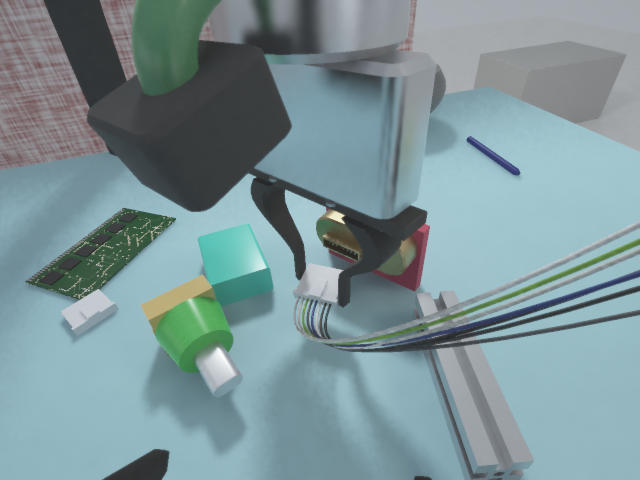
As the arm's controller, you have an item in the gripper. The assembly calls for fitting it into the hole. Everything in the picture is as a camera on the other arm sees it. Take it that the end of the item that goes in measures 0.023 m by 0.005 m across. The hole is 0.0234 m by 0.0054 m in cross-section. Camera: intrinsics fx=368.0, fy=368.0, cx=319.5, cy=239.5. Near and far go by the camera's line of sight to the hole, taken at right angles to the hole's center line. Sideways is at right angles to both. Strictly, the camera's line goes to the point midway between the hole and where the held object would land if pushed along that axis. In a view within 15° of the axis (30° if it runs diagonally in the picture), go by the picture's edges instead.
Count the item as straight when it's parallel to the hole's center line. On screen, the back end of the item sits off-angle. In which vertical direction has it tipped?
Down
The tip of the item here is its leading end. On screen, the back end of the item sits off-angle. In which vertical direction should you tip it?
Up
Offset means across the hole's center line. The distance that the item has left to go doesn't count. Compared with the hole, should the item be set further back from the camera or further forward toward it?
Further forward
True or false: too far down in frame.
True
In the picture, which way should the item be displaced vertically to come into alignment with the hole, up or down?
Up
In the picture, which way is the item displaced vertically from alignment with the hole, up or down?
Down
